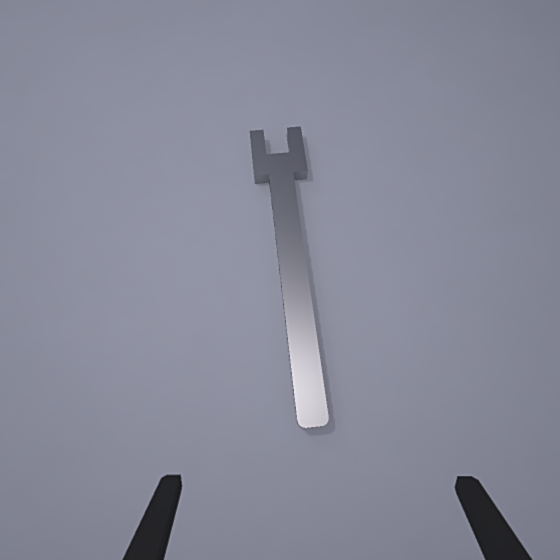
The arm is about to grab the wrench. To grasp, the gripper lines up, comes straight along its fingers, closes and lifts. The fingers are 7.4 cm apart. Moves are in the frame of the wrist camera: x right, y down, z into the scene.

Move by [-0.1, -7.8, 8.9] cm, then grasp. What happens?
The fingers miss it, and close on air.
